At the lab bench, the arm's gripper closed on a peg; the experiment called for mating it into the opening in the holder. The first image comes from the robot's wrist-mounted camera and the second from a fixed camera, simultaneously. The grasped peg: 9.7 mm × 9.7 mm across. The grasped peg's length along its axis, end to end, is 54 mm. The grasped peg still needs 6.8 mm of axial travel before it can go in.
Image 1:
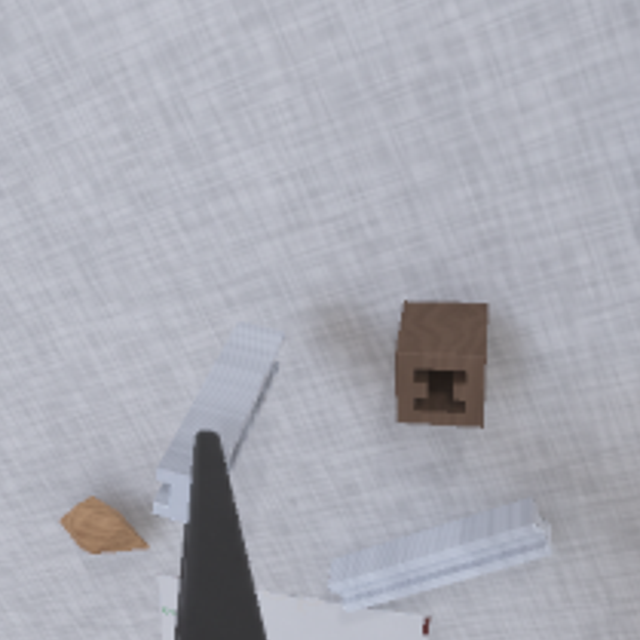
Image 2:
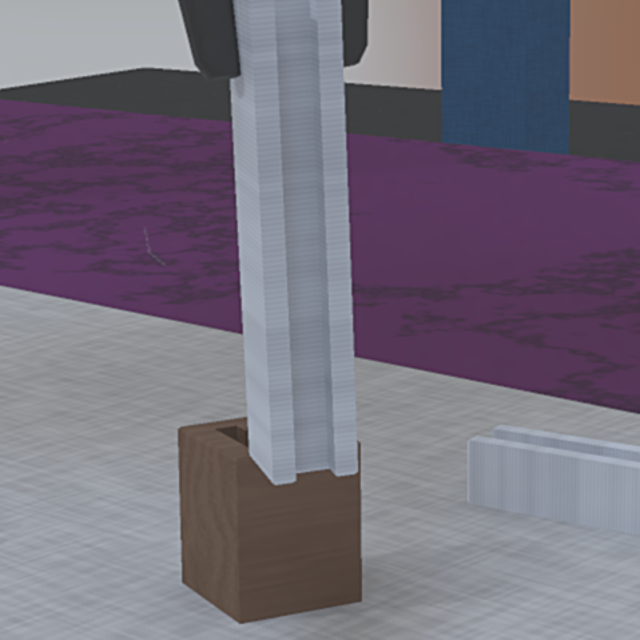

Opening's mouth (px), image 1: (439,391)
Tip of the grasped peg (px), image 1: (258,346)
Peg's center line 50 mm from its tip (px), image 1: (188,486)
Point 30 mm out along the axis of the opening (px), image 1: (431,481)
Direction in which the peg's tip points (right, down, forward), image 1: [0.34, -0.46, 0.82]
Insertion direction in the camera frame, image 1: [0.29, -0.51, 0.81]
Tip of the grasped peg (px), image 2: (303,465)
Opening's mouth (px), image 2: (267,432)
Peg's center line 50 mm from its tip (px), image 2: (283,22)
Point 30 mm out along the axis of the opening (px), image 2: (263,204)
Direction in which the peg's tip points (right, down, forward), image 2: [0.07, 0.96, 0.29]
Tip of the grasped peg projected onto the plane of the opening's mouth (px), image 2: (304,523)
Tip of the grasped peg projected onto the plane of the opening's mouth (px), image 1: (264,329)
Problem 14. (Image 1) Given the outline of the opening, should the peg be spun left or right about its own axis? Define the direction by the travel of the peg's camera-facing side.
Left
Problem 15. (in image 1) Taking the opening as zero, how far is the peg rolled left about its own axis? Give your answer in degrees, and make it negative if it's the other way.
-11
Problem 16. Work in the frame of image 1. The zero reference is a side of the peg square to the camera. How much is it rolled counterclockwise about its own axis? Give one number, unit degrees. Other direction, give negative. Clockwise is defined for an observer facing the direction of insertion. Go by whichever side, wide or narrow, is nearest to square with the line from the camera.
15
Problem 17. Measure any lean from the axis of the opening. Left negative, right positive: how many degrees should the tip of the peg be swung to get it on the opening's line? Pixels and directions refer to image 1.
-3°
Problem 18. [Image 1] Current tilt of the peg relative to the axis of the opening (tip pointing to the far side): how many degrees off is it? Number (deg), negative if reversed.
3
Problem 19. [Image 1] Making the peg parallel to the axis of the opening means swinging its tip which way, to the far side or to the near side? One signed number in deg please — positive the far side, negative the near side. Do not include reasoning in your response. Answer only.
-3
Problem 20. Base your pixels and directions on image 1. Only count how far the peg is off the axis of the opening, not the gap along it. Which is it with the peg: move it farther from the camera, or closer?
Move it farther from the camera, 5.9 mm.
